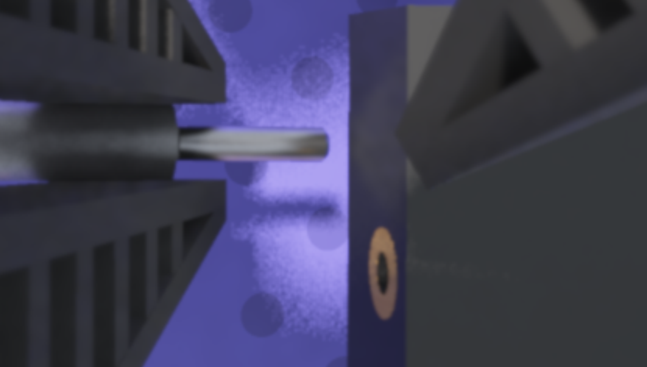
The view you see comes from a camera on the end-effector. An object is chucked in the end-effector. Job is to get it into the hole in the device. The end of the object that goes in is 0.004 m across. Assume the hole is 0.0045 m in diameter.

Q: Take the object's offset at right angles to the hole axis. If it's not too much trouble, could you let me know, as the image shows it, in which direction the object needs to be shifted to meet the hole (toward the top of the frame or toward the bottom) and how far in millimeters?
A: Toward the bottom of the frame, 14 mm
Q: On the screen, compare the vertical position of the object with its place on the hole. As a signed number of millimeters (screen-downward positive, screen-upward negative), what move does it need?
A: +14 mm
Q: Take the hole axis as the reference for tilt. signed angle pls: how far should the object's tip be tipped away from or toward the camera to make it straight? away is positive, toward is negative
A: -2°
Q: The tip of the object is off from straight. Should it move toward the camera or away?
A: toward
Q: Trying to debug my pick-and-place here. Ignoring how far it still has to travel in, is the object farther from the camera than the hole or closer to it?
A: Farther
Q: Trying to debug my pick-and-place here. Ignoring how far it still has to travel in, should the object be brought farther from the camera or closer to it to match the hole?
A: Closer
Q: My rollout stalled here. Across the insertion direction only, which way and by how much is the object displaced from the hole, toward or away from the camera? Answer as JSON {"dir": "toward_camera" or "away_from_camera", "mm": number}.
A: {"dir": "away_from_camera", "mm": 15}
